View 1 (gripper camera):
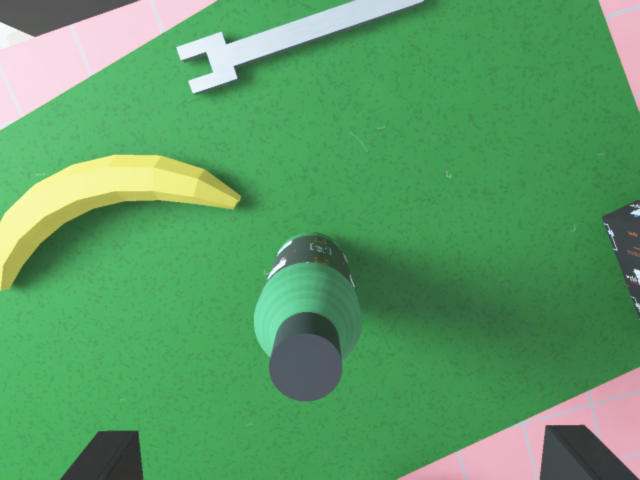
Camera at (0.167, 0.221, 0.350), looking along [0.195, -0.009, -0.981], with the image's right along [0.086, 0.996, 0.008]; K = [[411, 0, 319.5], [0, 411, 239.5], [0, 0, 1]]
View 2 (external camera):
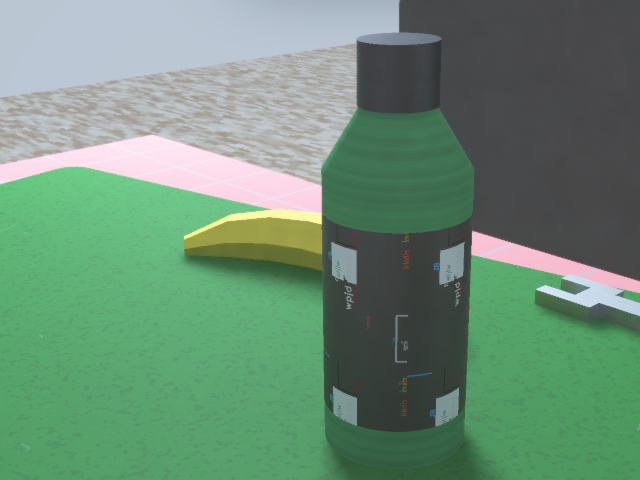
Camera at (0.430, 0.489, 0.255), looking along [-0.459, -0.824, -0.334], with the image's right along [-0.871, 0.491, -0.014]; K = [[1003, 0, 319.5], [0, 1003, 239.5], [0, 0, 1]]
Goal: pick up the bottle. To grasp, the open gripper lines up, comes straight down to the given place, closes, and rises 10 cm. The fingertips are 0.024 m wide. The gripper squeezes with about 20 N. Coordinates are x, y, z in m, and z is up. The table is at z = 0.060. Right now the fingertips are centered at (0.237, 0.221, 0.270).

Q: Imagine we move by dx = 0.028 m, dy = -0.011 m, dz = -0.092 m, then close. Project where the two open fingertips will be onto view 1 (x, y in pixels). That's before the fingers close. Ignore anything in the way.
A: (213, 378) and (407, 375)

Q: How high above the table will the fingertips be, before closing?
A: 0.118 m

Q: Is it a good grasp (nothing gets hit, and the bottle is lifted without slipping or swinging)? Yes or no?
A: No
